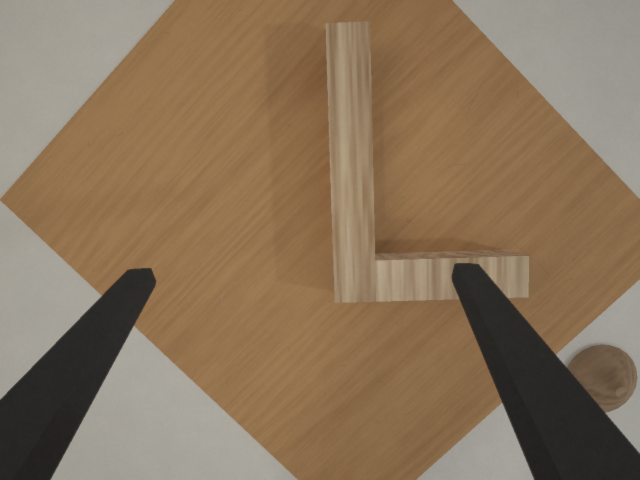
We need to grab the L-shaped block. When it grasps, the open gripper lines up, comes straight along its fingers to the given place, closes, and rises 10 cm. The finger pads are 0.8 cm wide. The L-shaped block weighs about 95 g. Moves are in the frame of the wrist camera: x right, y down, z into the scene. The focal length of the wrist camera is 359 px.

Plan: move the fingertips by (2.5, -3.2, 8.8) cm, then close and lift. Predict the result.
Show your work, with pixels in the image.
Open fingertips: (262, 208) and (440, 205)
Their height above the table: 1.0 cm
Way in: clear.
The fingers overlap it by 2.3 cm from their tips.
Width at the pads: 2.3 cm
Once gripped, the pads press on it head-on.
Weight: about 95 g
Center of mass: (384, 207)
The pads can hold that.
Answer: It's held firmly, and lifts cleanly.
